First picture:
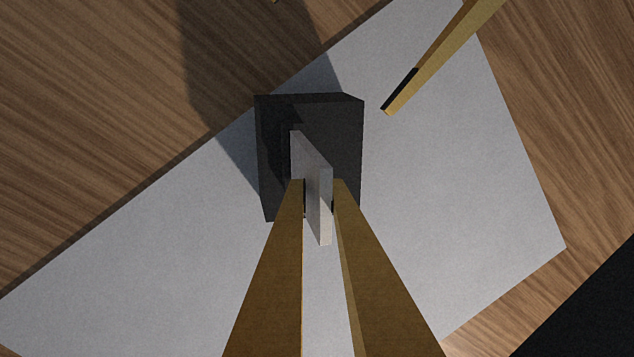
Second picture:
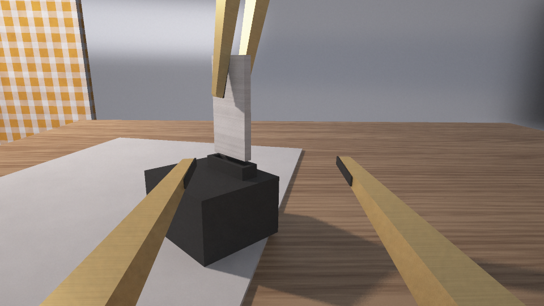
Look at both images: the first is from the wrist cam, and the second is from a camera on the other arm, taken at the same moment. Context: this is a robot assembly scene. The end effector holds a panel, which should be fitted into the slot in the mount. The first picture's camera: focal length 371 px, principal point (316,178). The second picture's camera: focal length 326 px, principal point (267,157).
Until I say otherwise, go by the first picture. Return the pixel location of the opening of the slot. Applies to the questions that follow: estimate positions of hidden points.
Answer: (294,159)
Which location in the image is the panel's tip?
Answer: (295,159)
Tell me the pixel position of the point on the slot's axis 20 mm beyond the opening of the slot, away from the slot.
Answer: (302,170)
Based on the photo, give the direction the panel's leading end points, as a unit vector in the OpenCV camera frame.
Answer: [-0.24, -0.34, 0.91]
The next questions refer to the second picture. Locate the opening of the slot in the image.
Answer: (231,159)
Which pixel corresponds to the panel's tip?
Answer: (231,155)
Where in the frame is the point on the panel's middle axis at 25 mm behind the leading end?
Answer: (231,119)
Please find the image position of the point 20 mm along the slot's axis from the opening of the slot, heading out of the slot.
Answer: (230,130)
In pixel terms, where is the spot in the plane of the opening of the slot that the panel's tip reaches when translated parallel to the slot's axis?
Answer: (232,159)
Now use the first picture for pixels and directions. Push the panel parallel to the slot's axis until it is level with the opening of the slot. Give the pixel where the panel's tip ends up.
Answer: (294,158)
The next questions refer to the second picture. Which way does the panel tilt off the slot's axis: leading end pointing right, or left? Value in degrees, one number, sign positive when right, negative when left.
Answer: 0
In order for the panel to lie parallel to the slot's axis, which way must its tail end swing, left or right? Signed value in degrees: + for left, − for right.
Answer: 0
